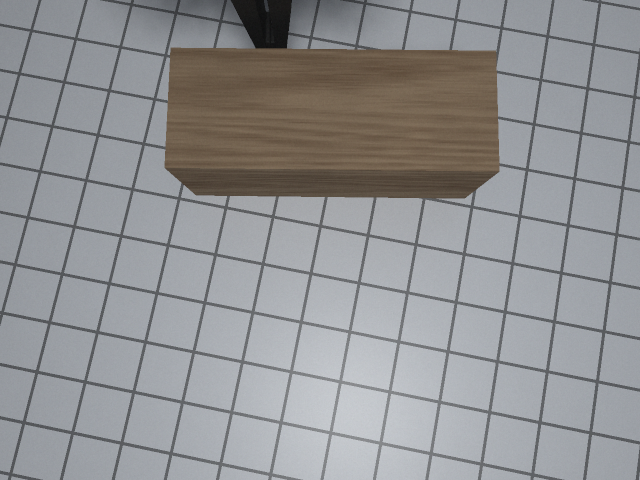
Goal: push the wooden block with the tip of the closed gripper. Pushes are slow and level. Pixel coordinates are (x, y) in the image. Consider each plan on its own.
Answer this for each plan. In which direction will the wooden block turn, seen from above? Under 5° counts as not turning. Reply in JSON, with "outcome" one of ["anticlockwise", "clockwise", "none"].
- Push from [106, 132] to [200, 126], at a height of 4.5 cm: {"outcome": "none"}
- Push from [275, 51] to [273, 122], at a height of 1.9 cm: {"outcome": "anticlockwise"}
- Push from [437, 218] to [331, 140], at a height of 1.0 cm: {"outcome": "anticlockwise"}
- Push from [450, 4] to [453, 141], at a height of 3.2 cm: {"outcome": "clockwise"}
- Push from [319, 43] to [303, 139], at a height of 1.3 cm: {"outcome": "anticlockwise"}
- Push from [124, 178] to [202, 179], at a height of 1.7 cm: {"outcome": "none"}
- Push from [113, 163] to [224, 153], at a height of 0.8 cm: {"outcome": "none"}
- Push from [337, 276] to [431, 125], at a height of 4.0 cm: {"outcome": "anticlockwise"}
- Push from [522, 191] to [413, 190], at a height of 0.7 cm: {"outcome": "clockwise"}
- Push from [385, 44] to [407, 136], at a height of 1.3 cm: {"outcome": "clockwise"}
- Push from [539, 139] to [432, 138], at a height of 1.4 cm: {"outcome": "none"}
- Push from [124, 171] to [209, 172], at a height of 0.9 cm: {"outcome": "none"}
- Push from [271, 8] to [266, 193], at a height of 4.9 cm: {"outcome": "anticlockwise"}
